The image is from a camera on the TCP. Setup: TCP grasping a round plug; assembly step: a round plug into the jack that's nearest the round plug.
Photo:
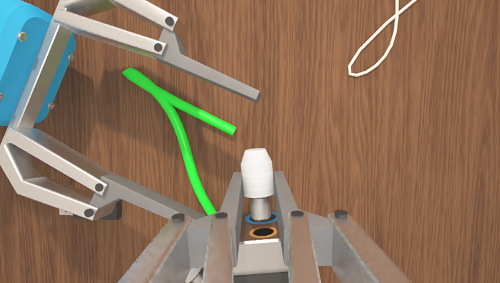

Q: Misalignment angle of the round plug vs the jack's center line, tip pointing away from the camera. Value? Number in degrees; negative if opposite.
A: 0
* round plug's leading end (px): (261, 219)
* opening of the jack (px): (263, 232)
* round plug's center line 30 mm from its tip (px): (256, 163)
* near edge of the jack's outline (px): (263, 236)
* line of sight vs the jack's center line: 68°
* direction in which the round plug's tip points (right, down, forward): [0.09, 0.99, 0.09]
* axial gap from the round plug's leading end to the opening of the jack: 7.1 mm
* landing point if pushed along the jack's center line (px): (262, 232)
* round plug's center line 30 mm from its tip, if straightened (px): (256, 163)
